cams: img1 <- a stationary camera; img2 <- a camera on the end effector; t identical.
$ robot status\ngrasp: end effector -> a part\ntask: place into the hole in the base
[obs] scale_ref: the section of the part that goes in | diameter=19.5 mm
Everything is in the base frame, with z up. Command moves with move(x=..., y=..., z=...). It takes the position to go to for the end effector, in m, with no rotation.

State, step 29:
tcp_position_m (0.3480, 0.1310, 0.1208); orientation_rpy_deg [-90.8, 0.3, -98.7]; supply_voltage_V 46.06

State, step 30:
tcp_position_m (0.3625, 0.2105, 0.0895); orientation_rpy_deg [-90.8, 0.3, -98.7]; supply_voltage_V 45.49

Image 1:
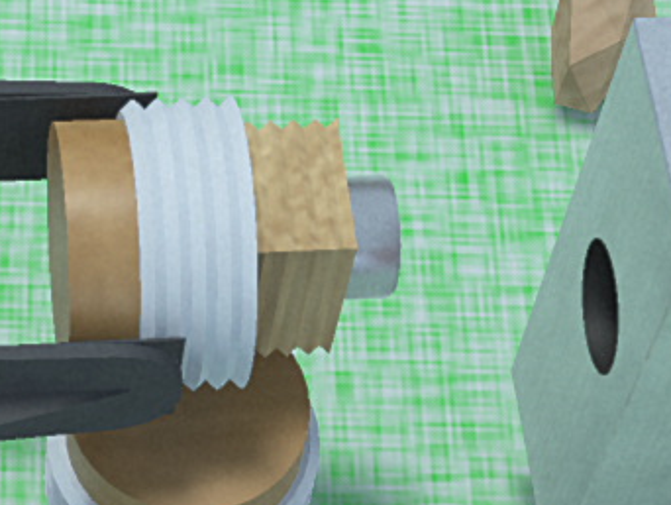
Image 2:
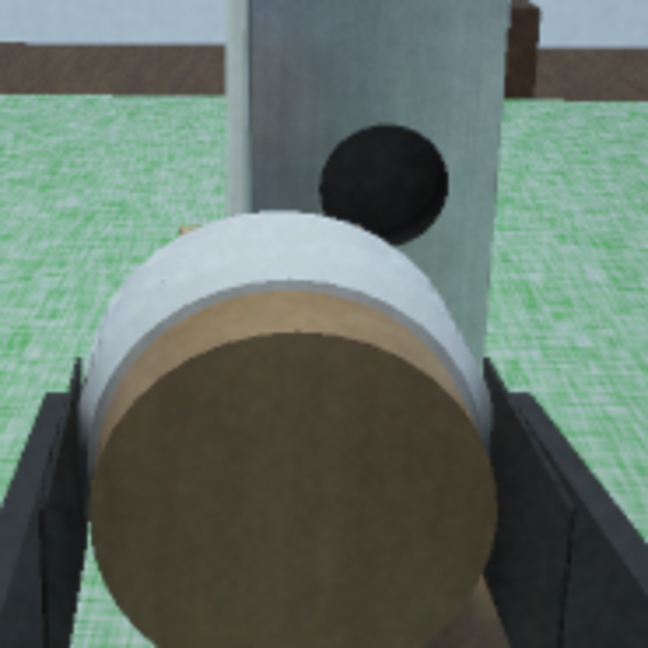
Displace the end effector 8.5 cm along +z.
move(x=0.3625, y=0.2105, z=0.1745)
